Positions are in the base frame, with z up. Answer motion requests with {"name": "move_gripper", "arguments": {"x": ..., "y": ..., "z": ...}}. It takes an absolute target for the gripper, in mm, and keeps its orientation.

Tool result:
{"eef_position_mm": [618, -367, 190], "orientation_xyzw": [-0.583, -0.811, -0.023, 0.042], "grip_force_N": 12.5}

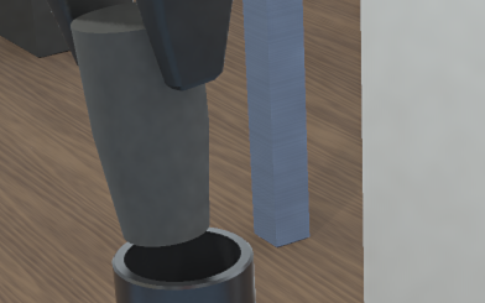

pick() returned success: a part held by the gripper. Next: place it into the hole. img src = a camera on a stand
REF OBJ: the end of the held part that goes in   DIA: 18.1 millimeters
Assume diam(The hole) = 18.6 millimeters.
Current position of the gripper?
[618, -367, 190]

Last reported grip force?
12.5 N
